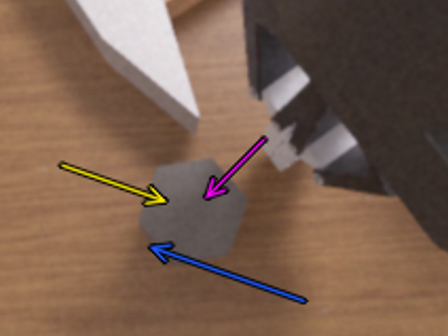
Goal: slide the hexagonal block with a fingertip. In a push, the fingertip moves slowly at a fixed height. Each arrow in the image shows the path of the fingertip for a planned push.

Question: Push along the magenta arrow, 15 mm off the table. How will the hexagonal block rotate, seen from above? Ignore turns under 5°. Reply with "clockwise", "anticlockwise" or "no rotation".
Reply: no rotation
